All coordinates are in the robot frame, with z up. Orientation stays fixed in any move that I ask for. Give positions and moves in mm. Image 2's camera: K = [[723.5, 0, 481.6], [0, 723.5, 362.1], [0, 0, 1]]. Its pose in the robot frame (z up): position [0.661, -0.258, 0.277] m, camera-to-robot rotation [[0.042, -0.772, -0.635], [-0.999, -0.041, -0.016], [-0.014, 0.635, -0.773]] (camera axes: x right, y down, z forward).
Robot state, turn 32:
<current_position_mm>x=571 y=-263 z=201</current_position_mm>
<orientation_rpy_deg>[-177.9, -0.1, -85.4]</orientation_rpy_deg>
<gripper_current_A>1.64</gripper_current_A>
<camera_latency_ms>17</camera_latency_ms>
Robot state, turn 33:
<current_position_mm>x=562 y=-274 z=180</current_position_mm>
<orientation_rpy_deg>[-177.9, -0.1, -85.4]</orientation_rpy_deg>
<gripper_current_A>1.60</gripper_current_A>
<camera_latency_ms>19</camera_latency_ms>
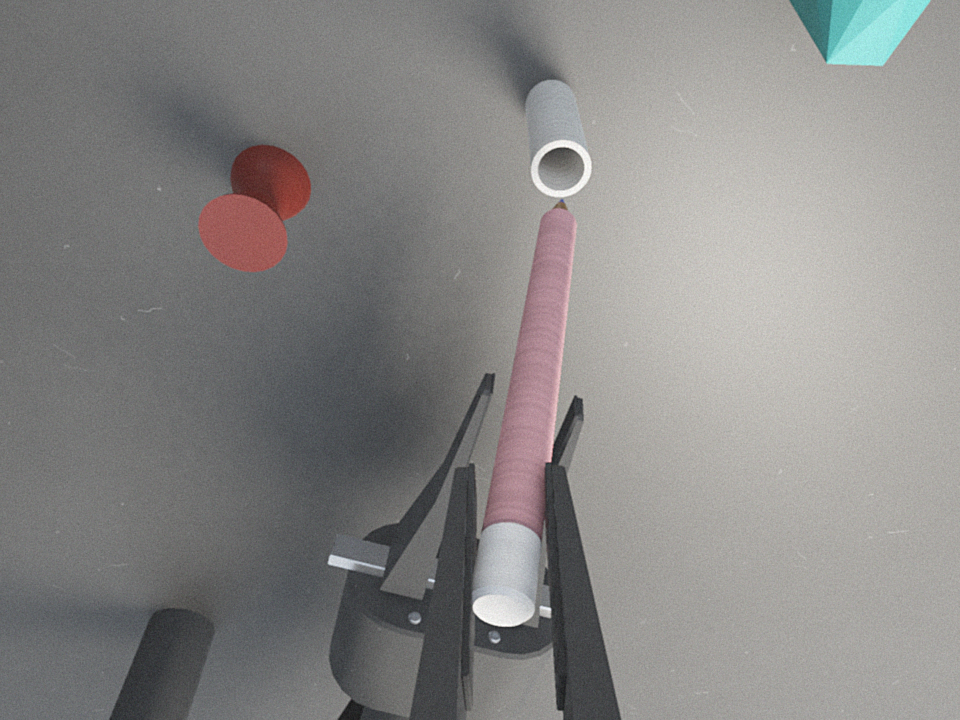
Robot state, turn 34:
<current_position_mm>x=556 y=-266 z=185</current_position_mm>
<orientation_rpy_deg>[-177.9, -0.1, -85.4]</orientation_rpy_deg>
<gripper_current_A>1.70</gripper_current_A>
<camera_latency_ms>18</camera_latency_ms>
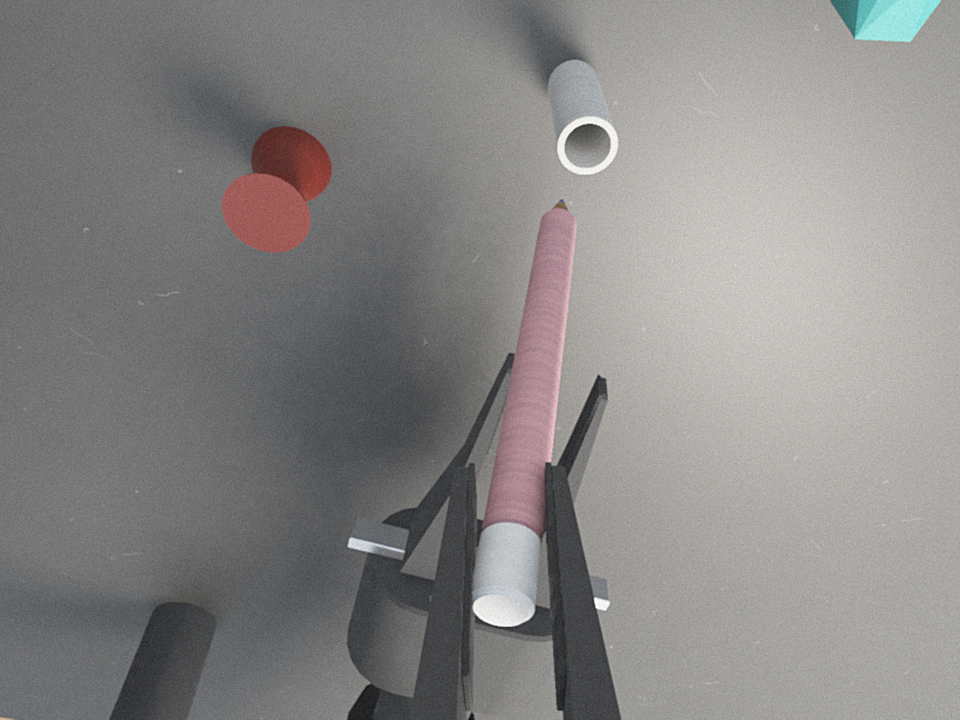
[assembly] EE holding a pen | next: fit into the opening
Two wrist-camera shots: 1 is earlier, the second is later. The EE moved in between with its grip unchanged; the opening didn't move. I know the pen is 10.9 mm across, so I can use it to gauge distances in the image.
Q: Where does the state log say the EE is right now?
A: x=556 y=-266 z=185

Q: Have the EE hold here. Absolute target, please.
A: x=556 y=-266 z=185
